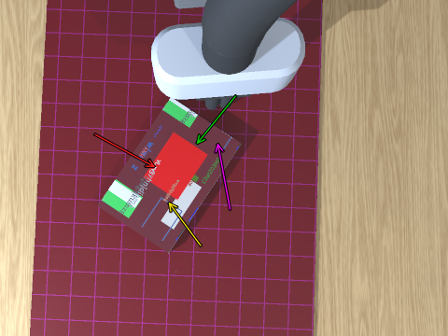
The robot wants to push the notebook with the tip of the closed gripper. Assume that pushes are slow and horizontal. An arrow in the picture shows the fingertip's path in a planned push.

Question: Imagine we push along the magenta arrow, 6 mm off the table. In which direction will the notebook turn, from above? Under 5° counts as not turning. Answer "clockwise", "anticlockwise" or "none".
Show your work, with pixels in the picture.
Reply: The push goes from (230, 209) to (217, 144).
In the picture, it goes mostly up.
The center of mass is at (169, 175).
The push's line passes right of the center of mass.
Pushing up, right of the center of mass, turns it counterclockwise.
Answer: anticlockwise
